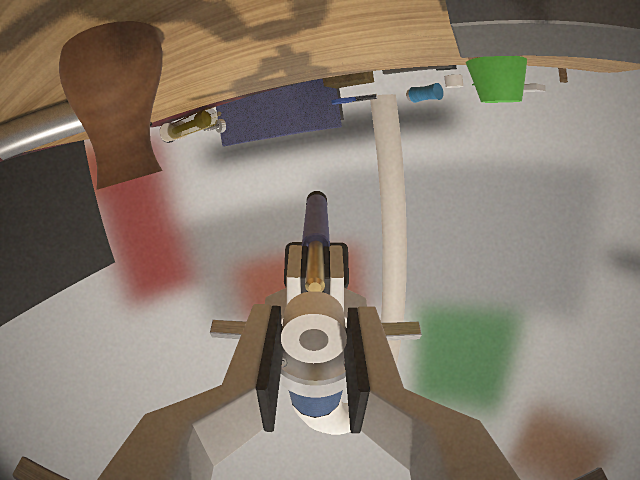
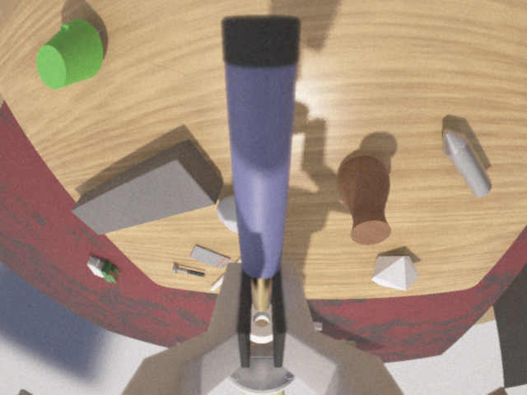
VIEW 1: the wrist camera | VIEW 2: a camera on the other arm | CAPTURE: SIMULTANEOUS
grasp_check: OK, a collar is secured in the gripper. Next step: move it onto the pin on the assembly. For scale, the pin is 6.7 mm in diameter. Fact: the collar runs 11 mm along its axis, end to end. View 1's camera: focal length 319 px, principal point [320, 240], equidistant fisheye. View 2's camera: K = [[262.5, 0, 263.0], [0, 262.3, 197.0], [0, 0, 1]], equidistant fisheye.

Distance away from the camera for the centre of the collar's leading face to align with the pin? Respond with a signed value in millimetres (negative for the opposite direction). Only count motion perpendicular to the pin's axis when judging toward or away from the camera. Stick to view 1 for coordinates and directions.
0
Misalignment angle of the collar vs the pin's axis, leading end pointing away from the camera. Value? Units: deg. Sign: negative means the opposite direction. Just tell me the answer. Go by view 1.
2
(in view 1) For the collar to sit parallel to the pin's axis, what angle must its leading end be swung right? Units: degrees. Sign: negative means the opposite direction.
0
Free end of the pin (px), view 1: [315, 287]
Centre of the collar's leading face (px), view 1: [314, 315]
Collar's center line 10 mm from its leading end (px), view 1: [313, 337]
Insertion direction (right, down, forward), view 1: [0.00, -0.42, 0.91]
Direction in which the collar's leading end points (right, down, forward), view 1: [-0.01, -0.39, 0.92]
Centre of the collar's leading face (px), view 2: [261, 319]
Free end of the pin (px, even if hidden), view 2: [261, 305]
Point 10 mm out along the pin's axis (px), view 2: [261, 314]
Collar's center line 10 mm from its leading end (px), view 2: [261, 325]
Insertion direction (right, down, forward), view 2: [0.00, -0.74, -0.67]
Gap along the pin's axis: 15 mm
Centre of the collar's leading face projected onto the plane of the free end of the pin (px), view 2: [261, 305]
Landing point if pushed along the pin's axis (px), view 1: [314, 287]
